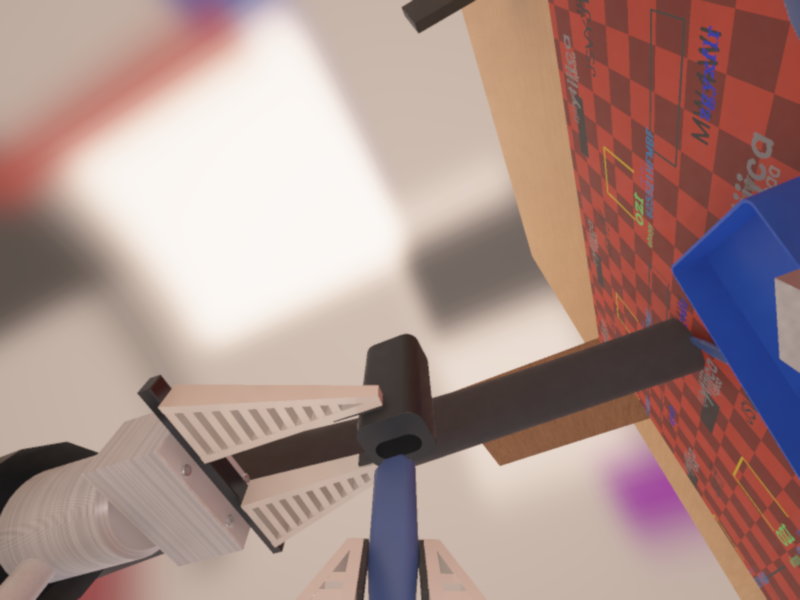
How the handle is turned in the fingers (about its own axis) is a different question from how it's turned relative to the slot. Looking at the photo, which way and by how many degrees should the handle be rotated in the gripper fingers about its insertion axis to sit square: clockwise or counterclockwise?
clockwise, 25°
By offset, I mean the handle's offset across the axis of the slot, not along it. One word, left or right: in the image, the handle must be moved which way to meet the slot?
right
